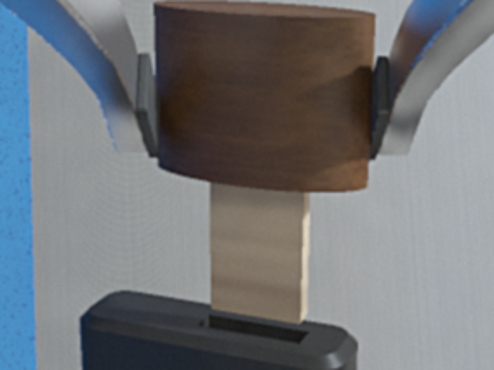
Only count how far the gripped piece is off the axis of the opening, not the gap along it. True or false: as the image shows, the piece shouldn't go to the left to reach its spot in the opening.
False
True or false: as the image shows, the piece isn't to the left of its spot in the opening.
True
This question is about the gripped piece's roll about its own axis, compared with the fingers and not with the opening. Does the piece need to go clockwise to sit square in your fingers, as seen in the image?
No
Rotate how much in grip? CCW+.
+21°
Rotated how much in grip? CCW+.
-21°
